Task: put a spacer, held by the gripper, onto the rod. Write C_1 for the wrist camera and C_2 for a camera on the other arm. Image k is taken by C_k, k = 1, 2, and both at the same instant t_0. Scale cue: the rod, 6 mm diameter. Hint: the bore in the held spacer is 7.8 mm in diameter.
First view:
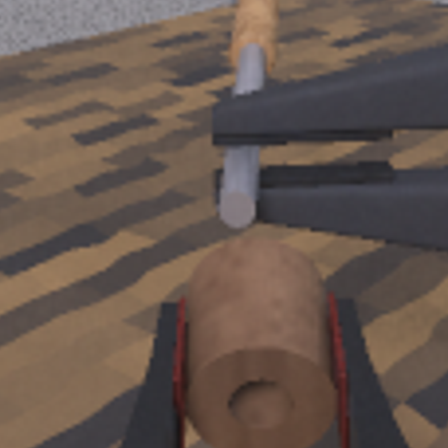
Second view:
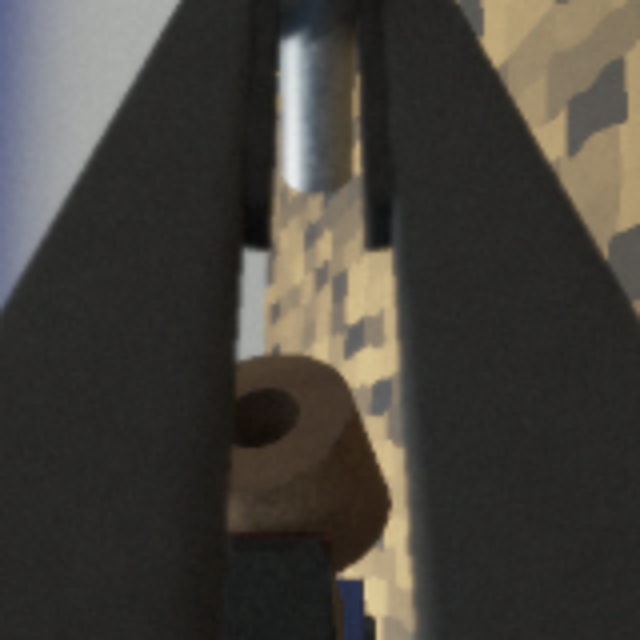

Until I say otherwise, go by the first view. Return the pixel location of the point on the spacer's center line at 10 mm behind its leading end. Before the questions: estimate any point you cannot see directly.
(259, 359)

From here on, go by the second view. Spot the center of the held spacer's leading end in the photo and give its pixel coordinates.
(259, 417)

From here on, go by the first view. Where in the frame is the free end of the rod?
(237, 209)

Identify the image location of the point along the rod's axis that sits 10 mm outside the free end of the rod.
(233, 246)

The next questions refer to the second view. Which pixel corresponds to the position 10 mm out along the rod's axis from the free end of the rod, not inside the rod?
(317, 252)

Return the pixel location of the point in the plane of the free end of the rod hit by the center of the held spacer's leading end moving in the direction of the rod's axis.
(250, 205)

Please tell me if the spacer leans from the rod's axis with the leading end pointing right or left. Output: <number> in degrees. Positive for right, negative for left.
-15

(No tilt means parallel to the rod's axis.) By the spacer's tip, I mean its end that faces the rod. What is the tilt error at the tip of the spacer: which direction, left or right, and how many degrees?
Left, 15°

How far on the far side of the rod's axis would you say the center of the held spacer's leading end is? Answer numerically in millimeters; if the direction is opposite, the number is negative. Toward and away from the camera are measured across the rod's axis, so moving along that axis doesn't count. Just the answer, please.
-4.2

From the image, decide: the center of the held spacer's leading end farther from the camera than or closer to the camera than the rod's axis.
closer

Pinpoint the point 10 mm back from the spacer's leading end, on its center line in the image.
(288, 481)

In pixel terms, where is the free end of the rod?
(317, 170)

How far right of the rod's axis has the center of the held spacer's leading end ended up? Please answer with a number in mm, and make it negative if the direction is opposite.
-5.6

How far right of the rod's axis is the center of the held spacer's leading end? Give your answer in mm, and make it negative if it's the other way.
-5.6

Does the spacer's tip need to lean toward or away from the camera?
It needs to lean toward the camera.

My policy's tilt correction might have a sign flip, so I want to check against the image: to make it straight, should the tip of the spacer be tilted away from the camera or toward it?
The tip should be tilted toward the camera.

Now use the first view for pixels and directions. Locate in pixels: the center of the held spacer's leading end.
(255, 289)

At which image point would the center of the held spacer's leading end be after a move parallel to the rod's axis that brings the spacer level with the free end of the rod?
(262, 176)

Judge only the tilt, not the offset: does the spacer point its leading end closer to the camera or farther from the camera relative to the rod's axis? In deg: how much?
14° closer
